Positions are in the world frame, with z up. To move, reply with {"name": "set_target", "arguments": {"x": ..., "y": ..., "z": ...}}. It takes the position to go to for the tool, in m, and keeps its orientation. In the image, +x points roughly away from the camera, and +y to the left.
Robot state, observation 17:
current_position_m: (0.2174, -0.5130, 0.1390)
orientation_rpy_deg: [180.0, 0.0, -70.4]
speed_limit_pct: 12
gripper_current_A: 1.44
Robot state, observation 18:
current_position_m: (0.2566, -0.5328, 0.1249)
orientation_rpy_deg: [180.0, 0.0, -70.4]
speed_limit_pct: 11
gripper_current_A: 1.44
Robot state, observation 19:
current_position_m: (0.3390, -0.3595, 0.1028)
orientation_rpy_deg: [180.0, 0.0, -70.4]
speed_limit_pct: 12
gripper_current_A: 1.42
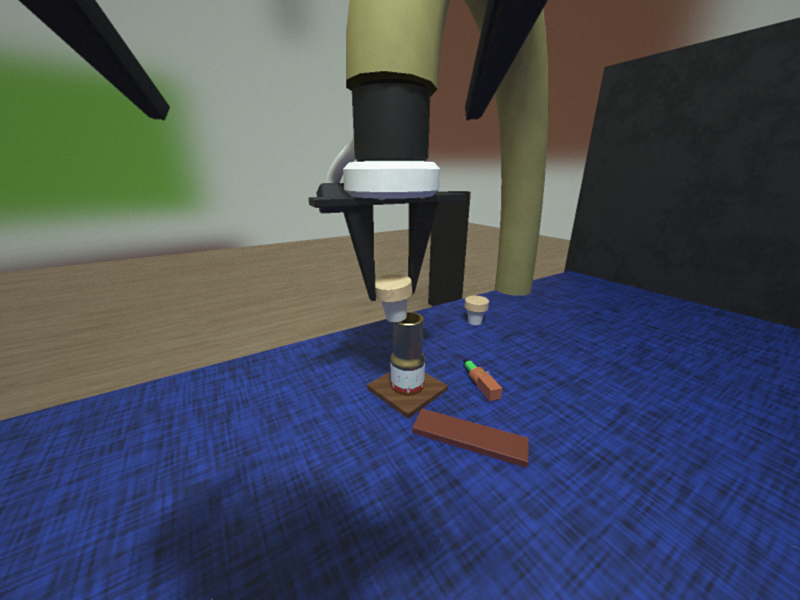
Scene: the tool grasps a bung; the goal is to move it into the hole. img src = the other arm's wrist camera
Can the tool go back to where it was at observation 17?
{"name": "set_target", "arguments": {"x": 0.2174, "y": -0.5130, "z": 0.1390}}
